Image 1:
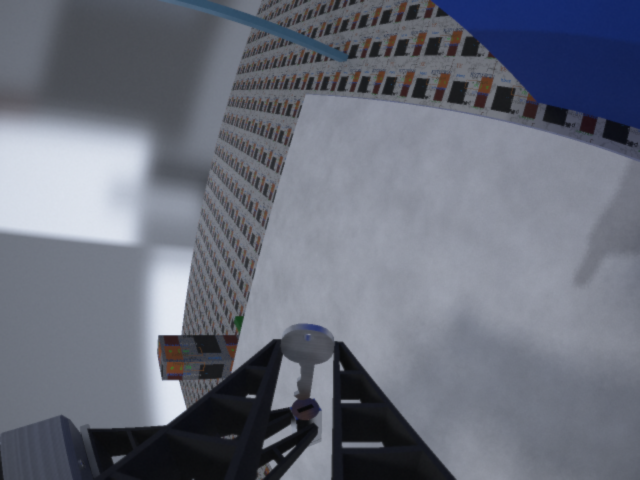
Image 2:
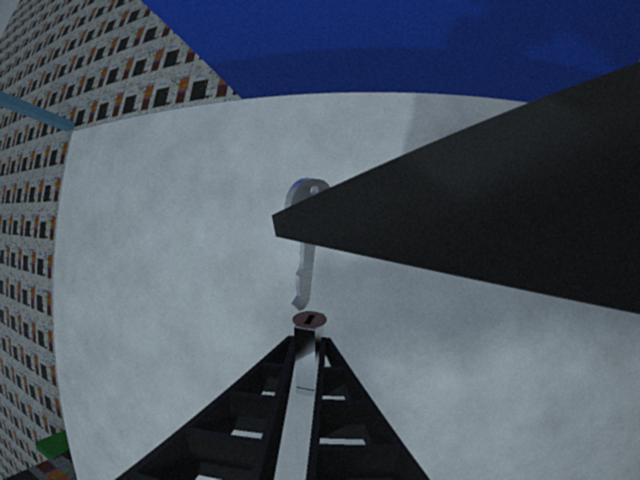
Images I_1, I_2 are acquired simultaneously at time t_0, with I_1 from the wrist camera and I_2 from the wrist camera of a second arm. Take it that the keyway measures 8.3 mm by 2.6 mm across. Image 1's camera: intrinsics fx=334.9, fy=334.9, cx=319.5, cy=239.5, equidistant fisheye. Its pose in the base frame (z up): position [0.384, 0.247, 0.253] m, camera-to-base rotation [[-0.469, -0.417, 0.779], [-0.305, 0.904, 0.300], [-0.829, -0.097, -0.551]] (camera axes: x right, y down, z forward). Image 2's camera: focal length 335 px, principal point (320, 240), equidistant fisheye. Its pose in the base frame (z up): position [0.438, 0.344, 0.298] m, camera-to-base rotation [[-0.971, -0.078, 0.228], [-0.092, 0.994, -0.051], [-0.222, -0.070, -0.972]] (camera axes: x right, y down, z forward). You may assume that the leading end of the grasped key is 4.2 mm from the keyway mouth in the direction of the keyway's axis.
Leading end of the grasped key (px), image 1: (301, 398)
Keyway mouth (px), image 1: (305, 408)
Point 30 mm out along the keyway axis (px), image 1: (303, 371)
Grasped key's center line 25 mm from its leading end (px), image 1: (304, 368)
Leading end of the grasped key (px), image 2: (299, 309)
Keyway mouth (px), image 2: (309, 319)
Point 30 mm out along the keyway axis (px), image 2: (309, 248)
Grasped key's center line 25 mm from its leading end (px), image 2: (305, 249)
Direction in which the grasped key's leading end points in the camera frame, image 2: [-0.10, 0.96, 0.24]
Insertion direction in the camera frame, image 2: [-0.01, 0.96, 0.28]
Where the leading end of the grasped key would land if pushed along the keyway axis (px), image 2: (300, 318)
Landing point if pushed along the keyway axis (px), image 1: (301, 402)
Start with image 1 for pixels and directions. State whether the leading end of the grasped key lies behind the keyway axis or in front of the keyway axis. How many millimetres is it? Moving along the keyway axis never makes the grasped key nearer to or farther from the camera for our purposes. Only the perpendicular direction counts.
Behind, 4 mm
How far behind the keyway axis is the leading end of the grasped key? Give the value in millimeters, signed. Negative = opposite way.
+4
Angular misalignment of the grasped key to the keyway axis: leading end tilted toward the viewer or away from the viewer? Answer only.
Away
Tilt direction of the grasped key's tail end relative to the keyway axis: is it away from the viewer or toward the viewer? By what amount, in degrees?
Toward, 3°
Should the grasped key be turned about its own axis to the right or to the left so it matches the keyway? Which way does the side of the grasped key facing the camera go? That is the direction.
Right
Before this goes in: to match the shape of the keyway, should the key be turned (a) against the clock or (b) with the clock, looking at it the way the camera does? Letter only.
a
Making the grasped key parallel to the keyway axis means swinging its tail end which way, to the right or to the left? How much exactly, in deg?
Left, 5°
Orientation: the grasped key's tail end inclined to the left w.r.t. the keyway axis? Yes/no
No
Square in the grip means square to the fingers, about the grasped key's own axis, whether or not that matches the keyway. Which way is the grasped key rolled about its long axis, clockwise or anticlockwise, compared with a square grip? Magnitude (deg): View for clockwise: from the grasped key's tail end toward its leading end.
0°
